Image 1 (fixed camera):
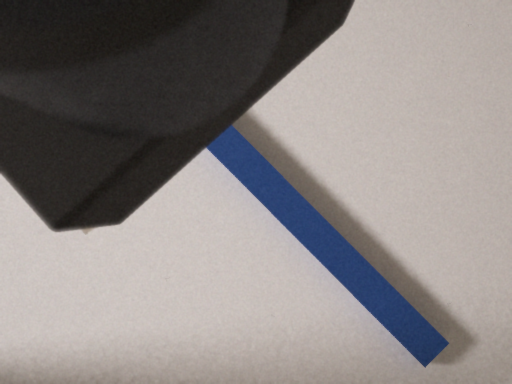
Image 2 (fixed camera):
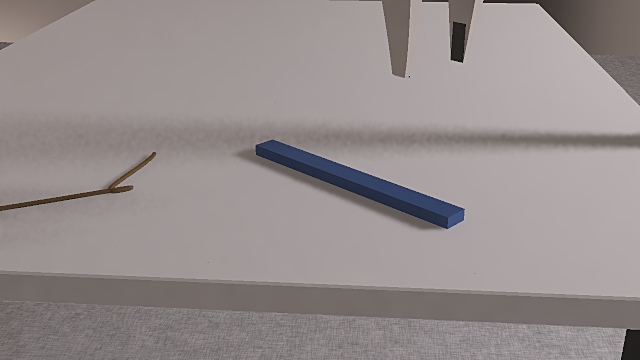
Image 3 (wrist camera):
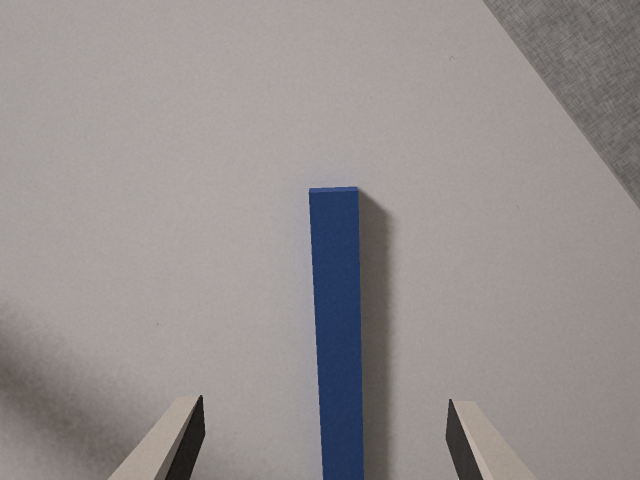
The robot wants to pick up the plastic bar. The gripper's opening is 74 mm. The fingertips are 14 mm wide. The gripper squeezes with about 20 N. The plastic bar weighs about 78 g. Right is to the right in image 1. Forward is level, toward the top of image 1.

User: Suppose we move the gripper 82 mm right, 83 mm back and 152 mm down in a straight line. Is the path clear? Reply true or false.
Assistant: false
